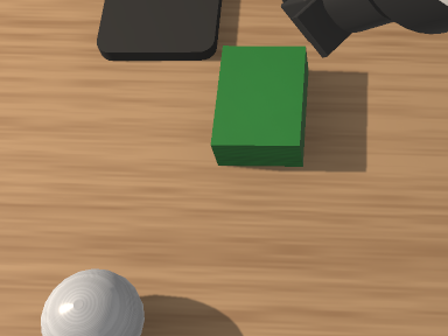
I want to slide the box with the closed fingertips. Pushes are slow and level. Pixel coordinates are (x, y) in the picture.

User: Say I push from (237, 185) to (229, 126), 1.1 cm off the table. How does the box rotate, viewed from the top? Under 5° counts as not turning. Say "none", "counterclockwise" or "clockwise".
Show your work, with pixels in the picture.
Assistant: In the picture, it goes mostly up.
The center of mass is at (262, 105).
The push's line passes left of the center of mass.
Pushing up, left of the center of mass, turns it clockwise.
Answer: clockwise
